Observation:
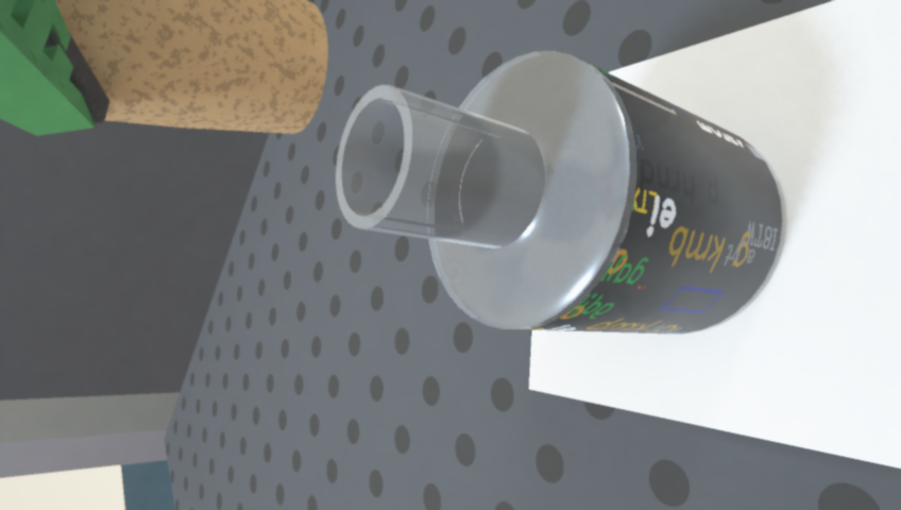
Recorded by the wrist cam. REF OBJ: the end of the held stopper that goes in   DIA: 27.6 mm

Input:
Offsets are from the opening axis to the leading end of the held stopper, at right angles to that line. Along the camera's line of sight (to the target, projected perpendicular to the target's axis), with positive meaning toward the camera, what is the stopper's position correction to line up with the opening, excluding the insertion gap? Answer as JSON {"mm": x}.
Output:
{"mm": -9.2}
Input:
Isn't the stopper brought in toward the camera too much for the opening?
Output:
Yes
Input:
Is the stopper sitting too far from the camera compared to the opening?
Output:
No
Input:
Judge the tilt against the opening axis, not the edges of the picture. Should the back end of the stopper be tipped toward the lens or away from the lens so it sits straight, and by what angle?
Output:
Away from the lens, 2.2°
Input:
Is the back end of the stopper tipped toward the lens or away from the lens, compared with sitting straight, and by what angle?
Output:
Toward the lens, 2.2°
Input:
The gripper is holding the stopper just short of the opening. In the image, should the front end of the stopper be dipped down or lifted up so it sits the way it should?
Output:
down
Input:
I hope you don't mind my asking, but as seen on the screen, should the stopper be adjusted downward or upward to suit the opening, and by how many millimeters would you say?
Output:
Downward, 13.6 mm
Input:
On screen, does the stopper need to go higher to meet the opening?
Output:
No
